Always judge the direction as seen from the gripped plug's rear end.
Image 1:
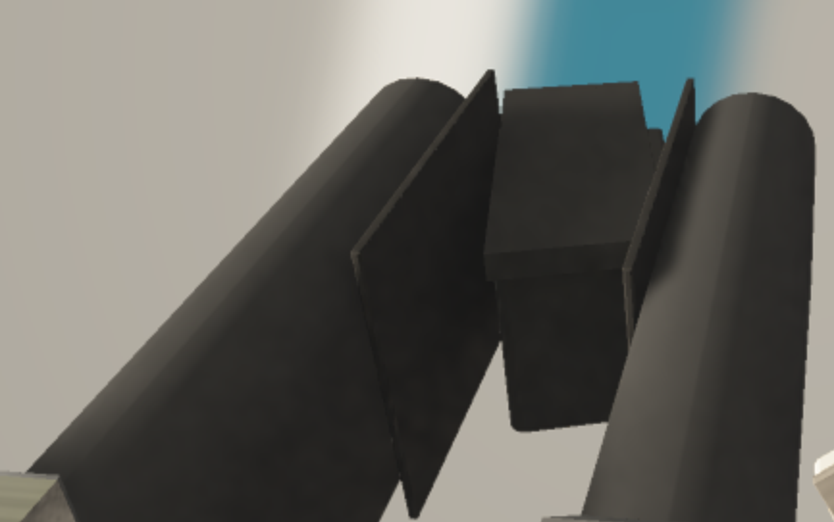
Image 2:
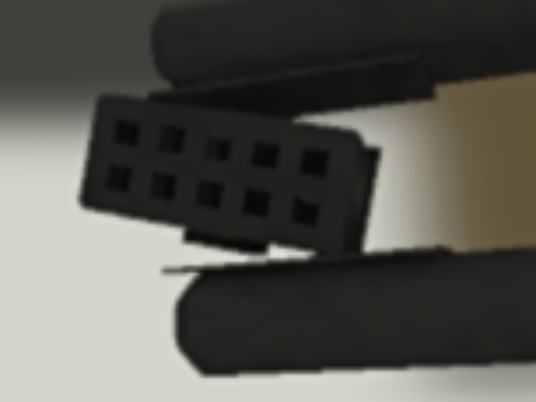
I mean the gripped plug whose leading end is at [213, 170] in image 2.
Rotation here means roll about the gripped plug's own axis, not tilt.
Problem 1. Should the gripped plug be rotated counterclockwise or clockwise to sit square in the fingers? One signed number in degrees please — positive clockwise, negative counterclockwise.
15.5

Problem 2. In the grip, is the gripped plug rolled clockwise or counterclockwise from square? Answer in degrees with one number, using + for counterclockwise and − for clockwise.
15.5
